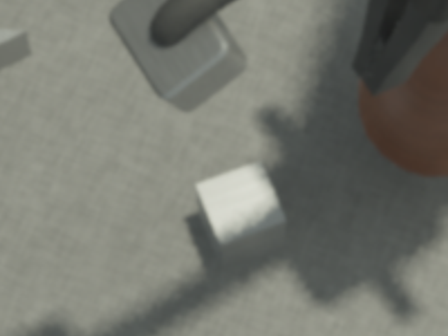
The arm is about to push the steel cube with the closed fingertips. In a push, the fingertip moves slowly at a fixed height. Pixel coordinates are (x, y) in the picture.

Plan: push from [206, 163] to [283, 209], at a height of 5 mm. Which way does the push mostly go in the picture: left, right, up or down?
right

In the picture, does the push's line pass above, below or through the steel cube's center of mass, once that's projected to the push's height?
Above it

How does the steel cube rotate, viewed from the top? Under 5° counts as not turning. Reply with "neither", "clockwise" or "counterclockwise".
clockwise
